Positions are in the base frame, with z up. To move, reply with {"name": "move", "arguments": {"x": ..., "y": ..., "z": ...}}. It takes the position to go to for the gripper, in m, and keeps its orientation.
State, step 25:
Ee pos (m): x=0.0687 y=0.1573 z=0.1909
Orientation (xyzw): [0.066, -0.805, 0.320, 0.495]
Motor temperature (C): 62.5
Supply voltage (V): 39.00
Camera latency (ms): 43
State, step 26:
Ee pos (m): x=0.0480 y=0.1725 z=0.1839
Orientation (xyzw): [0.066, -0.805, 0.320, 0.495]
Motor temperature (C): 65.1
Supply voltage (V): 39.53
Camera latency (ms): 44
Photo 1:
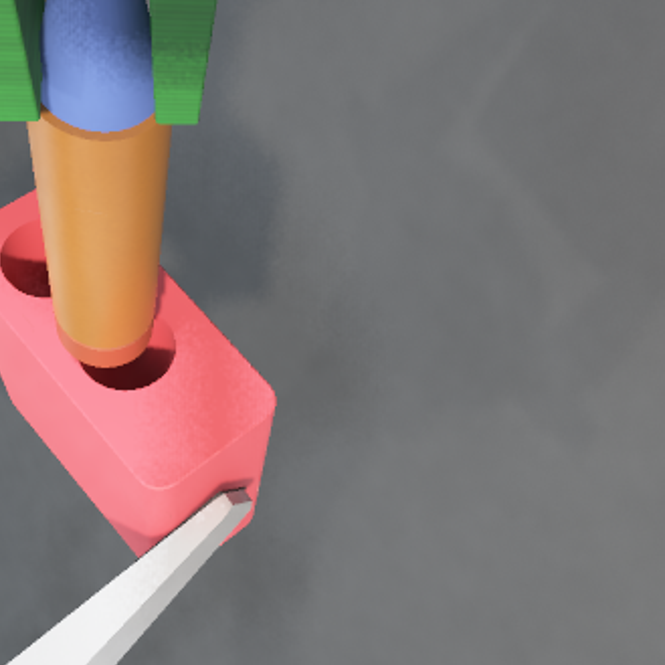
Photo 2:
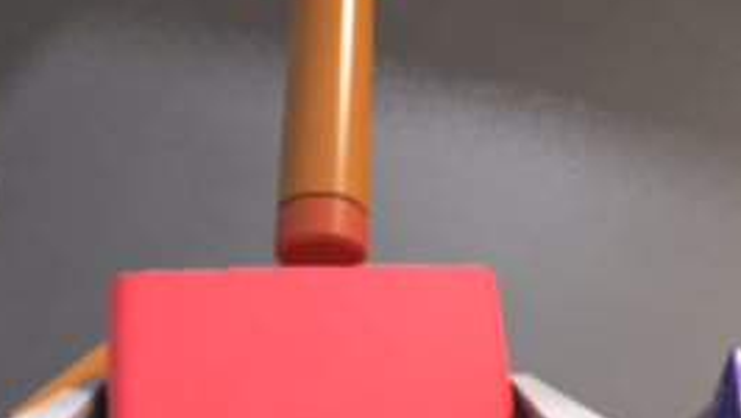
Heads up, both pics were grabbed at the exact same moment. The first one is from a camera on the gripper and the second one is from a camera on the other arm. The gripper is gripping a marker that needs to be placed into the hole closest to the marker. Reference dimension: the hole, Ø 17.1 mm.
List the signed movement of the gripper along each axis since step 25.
x=-0.0207 y=0.0152 z=-0.0070
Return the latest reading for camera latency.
44 ms
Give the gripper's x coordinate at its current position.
0.0480 m
